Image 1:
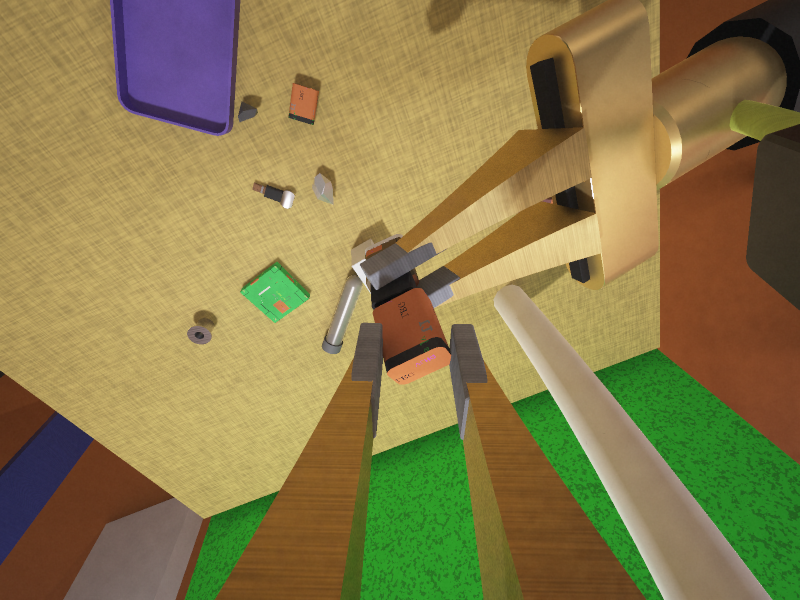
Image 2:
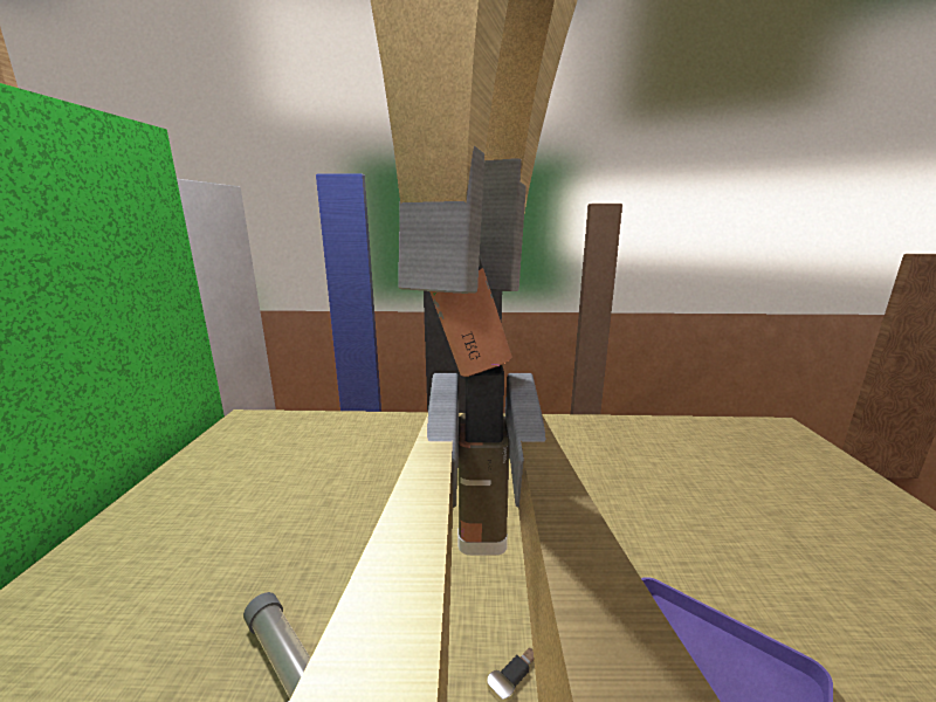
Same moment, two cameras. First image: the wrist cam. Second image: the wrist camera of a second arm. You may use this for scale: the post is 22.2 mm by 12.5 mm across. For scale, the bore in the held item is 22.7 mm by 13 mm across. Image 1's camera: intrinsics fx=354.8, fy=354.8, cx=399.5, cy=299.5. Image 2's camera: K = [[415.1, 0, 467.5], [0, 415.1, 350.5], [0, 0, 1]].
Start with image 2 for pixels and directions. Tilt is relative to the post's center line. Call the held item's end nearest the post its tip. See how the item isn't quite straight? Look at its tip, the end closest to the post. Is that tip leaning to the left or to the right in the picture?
Right
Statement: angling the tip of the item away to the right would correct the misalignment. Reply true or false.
false
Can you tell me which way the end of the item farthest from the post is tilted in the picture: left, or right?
Left
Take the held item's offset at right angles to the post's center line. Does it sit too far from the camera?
No.
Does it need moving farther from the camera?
Yes.
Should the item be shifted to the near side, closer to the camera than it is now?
No
